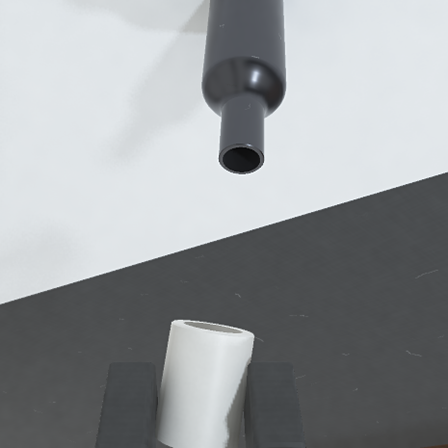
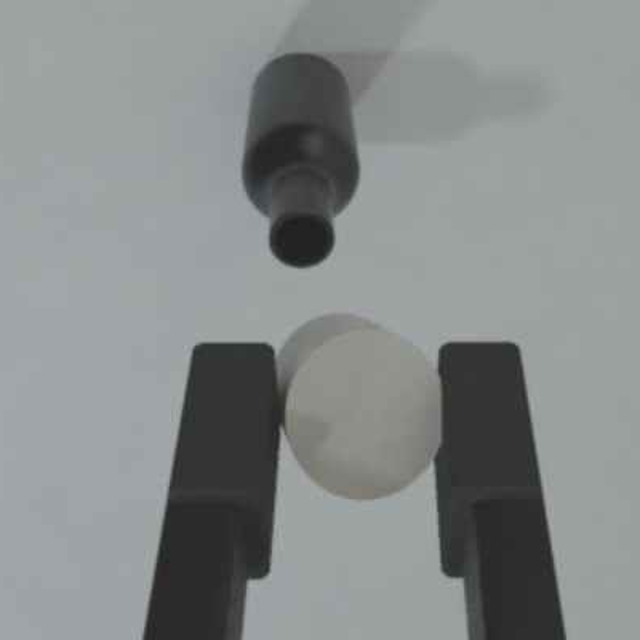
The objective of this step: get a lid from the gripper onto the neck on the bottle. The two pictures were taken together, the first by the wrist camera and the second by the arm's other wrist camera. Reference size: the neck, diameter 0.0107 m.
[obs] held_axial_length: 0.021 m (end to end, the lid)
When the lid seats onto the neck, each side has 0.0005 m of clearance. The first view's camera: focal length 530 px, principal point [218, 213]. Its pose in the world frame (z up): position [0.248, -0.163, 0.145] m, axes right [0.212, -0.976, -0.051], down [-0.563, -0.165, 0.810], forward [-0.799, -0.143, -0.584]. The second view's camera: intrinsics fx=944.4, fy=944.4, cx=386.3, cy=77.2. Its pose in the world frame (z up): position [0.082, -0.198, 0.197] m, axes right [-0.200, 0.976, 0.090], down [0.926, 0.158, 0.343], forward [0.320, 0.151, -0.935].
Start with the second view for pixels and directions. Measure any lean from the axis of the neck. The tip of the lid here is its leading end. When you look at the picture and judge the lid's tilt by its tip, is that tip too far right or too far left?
The tip is too far left.

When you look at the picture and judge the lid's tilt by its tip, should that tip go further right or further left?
The tip should go further right.

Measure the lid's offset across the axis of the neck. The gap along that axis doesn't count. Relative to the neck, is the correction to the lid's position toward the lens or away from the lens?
Away from the lens

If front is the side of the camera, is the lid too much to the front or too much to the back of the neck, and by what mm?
Too much to the front, 3 mm.

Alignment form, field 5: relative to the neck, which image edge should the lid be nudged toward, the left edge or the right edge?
Left edge

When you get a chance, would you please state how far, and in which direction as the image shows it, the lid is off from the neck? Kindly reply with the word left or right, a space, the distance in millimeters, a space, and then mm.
right 4 mm

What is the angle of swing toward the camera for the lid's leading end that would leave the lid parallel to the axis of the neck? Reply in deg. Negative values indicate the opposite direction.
+29

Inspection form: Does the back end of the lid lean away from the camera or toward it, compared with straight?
The back end leans 29° toward the camera.
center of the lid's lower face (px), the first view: [213, 327]
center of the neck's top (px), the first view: [241, 160]
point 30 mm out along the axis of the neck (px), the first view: [237, 273]
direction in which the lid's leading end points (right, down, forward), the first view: [0.16, -0.98, 0.11]
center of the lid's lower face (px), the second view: [338, 381]
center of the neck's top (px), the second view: [301, 240]
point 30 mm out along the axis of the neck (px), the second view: [303, 355]
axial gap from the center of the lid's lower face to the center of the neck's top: 40 mm
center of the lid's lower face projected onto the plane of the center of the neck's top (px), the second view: [327, 219]
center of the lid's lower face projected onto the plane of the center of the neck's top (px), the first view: [222, 168]

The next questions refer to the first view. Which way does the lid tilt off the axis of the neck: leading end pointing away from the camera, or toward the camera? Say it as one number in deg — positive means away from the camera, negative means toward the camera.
-29
